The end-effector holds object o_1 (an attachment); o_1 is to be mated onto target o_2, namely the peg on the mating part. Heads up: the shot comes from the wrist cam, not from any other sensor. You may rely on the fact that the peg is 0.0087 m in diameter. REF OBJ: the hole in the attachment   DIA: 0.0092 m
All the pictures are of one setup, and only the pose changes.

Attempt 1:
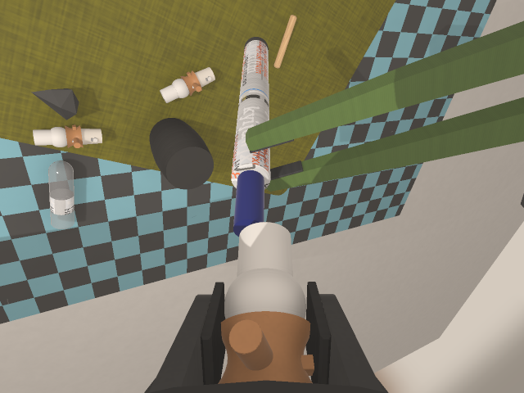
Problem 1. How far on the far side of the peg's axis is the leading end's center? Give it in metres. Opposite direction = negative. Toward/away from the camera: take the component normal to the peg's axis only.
-0.0026
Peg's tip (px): [248, 229]
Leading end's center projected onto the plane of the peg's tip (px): [265, 223]
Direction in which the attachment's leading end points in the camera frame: [-0.01, -0.76, 0.66]

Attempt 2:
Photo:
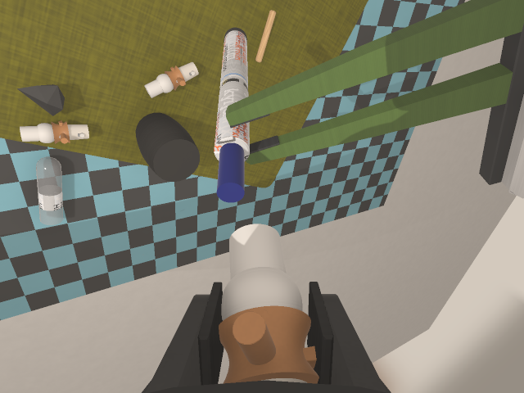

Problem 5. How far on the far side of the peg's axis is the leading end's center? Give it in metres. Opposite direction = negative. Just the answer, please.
-0.0021
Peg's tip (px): [230, 192]
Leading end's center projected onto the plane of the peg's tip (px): [252, 188]
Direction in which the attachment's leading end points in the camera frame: [-0.11, -0.71, 0.70]

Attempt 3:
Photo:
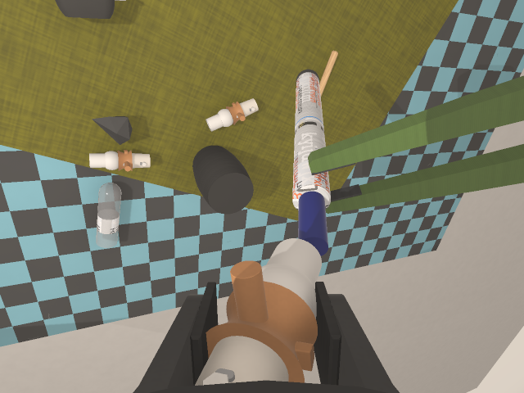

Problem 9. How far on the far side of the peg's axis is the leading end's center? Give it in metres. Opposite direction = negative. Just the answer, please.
+0.0002
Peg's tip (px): [313, 247]
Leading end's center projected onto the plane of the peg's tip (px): [297, 247]
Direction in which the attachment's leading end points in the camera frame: [0.32, -0.40, 0.86]

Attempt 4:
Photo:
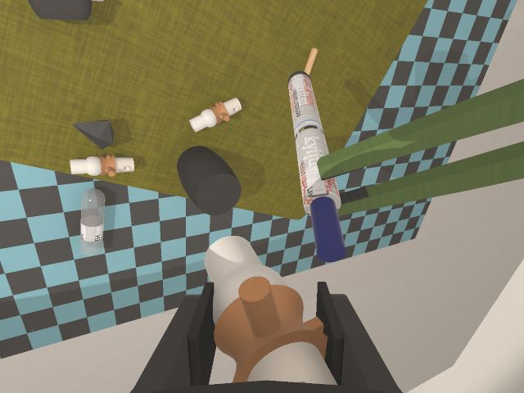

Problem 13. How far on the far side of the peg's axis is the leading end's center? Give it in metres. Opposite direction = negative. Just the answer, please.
-0.0060
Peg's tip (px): [331, 253]
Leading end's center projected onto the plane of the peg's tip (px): [229, 243]
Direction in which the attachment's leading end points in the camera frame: [-0.37, -0.46, 0.81]

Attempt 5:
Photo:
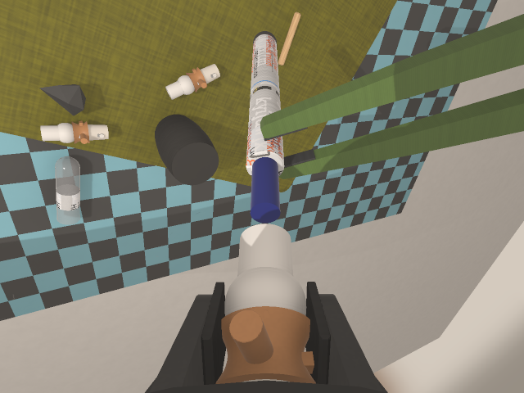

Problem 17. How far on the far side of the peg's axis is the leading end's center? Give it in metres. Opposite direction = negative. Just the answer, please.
0.0000
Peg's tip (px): [265, 213]
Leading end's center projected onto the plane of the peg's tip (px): [265, 213]
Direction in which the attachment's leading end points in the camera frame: [0.00, -0.71, 0.71]
